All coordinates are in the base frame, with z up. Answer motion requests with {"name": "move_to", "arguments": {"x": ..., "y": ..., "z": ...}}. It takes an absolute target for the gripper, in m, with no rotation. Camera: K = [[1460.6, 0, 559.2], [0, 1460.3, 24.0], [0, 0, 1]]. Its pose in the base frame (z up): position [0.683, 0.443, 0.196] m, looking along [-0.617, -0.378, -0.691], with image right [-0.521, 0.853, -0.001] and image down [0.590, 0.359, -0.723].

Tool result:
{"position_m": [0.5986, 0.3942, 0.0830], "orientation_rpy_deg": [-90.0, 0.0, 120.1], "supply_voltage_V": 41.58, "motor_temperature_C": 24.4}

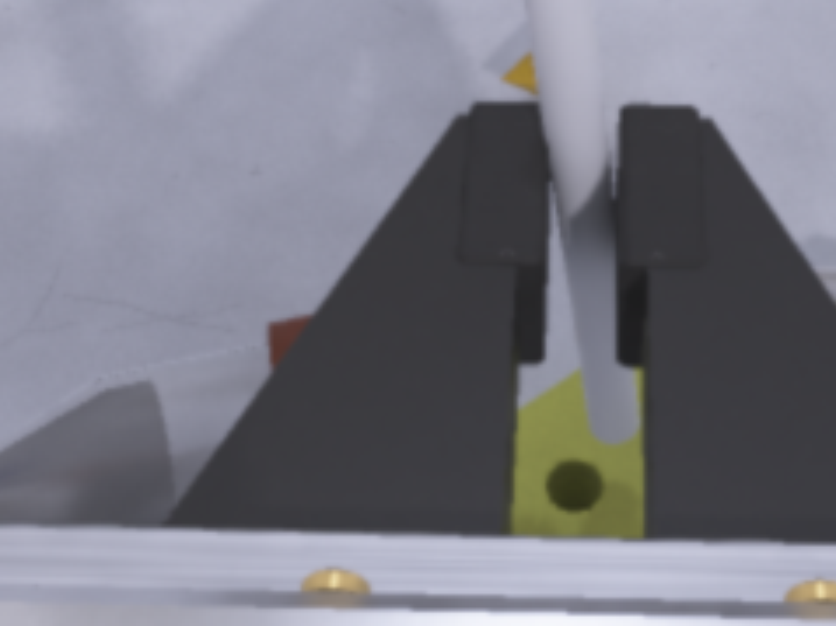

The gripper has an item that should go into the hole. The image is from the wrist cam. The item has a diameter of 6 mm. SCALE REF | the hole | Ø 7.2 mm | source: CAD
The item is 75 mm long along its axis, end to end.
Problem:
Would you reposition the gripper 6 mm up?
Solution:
{"name": "move_to", "arguments": {"x": 0.5986, "y": 0.3942, "z": 0.0890}}

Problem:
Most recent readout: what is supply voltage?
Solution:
41.58 V

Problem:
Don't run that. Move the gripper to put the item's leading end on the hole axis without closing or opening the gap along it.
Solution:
{"name": "move_to", "arguments": {"x": 0.6015, "y": 0.3906, "z": 0.0830}}
